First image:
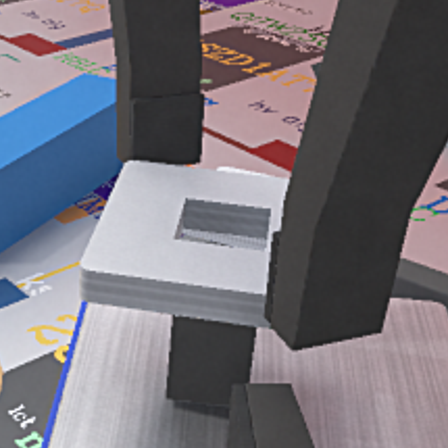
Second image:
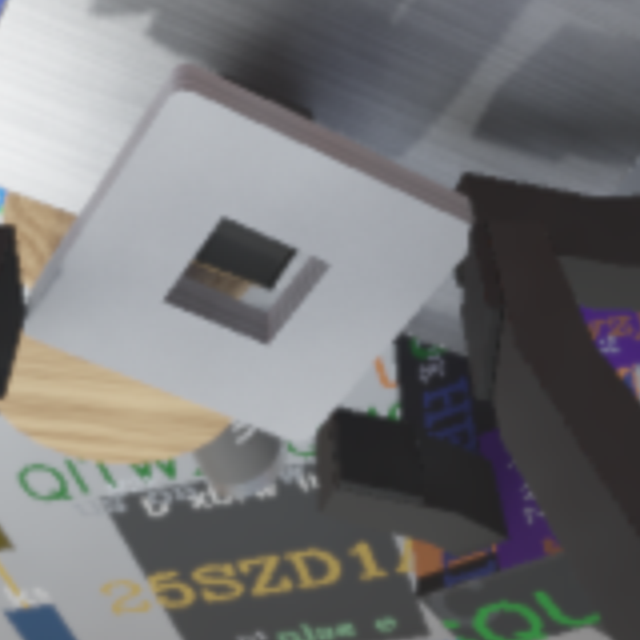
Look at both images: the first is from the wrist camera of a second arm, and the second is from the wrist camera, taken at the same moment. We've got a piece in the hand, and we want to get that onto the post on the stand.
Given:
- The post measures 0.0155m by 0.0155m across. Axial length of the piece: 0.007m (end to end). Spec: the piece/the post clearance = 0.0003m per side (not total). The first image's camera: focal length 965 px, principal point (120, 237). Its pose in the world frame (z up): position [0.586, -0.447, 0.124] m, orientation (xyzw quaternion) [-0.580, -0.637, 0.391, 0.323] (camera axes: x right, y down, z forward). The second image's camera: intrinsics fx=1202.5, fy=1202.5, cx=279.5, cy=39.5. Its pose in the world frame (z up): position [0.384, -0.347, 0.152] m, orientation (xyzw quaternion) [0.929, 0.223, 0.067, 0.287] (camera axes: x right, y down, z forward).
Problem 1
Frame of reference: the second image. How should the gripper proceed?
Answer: Roll the piece 4° anticlockwise, as seen from its back end. Then slide it straight on.
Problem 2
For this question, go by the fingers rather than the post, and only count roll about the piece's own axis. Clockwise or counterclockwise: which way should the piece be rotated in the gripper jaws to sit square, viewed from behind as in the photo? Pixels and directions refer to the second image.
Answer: Counterclockwise
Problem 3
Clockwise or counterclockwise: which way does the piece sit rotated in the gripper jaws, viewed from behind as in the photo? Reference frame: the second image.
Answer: Clockwise
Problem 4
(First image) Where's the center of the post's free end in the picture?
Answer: (219, 262)
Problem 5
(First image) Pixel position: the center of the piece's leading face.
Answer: (220, 254)
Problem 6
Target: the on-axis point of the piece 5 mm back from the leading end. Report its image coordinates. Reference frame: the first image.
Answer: (223, 231)
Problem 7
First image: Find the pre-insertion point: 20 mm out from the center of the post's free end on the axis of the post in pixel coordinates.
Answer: (230, 164)
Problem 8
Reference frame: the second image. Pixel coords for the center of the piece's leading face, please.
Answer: (245, 250)
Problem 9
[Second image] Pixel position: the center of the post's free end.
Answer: (246, 242)
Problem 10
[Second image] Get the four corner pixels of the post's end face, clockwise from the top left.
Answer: (225, 195), (306, 225), (266, 287), (187, 259)
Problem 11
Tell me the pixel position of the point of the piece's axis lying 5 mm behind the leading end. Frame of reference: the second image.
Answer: (246, 275)
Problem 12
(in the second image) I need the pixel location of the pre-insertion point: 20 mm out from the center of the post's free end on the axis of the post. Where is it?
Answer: (248, 349)
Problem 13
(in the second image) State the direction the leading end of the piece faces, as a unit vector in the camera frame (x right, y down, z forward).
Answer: [-0.03, -0.50, 0.87]
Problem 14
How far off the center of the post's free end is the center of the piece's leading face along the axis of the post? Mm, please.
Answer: 1.6 mm
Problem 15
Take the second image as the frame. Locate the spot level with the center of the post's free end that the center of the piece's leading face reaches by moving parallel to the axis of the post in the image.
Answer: (245, 242)
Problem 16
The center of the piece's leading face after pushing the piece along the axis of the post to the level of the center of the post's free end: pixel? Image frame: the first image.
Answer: (219, 262)
